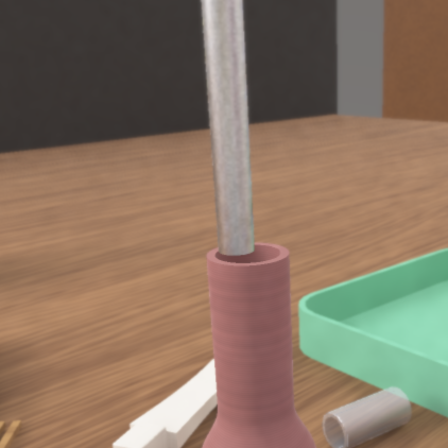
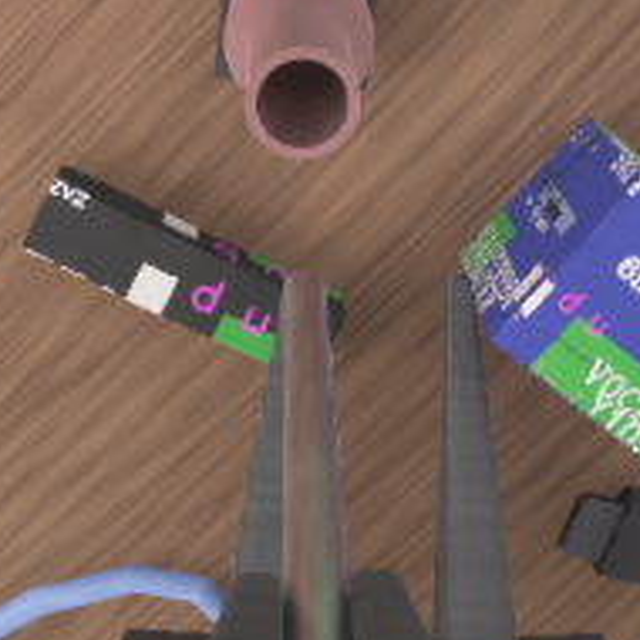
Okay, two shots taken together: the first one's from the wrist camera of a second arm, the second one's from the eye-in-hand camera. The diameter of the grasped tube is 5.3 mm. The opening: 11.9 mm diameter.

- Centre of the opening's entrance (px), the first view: (248, 253)
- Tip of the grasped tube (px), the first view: (236, 250)
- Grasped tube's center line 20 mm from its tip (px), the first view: (228, 108)
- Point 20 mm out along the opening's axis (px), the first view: (242, 140)
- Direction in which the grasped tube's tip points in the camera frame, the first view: [0.01, 0.94, 0.34]
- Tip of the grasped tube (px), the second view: (305, 288)
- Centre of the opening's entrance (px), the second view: (302, 103)
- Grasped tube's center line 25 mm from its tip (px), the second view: (308, 367)
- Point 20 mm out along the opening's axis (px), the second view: (304, 144)
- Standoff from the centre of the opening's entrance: 7.1 mm
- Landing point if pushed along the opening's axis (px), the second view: (304, 269)
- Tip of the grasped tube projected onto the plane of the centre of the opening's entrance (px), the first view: (239, 296)
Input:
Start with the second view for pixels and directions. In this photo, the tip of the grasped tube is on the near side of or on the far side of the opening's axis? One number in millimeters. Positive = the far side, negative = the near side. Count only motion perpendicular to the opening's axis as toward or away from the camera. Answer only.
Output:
22.6
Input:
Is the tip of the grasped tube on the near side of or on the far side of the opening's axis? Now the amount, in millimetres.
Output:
Far side, 22.6 mm
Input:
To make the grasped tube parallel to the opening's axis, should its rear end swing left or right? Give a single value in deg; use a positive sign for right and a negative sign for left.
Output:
0.0
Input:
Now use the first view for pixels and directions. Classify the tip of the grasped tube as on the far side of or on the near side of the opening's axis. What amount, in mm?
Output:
Near side, 22.6 mm
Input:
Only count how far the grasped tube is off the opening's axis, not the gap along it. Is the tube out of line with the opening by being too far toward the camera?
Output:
Yes
